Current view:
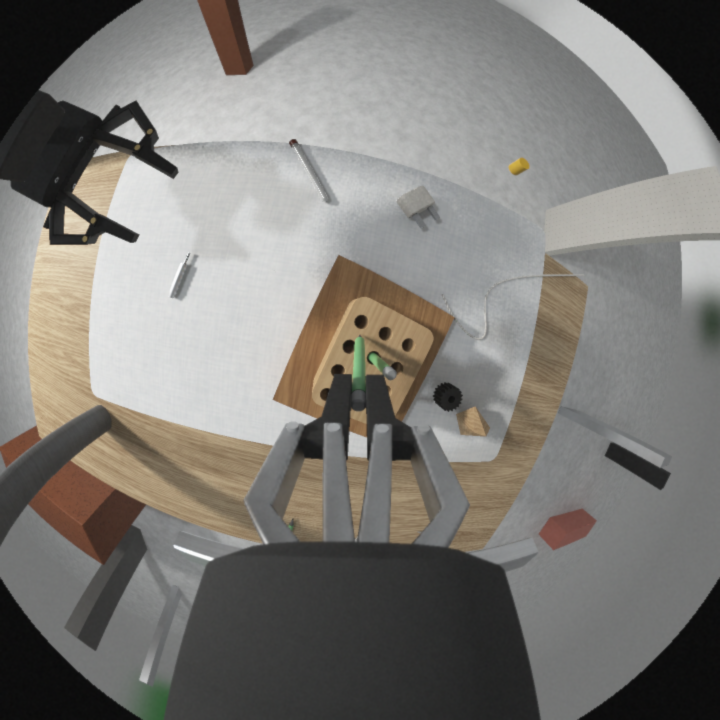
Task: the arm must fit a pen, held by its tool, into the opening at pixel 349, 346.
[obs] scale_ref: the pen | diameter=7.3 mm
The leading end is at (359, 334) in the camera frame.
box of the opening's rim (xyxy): [342, 339, 356, 353]
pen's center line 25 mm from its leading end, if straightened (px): (364, 338)

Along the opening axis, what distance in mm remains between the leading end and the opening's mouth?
Hard to tell when looking along the axis: roughly 0 to 18 mm. A side view would settle it.
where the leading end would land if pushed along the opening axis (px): (359, 334)

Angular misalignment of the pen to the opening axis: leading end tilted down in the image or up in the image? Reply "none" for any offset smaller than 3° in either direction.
up
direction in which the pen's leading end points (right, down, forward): [0.01, -0.42, 0.91]
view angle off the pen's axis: 19°

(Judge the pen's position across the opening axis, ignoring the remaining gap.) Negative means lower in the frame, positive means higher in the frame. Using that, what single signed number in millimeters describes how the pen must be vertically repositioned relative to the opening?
-9.8 mm
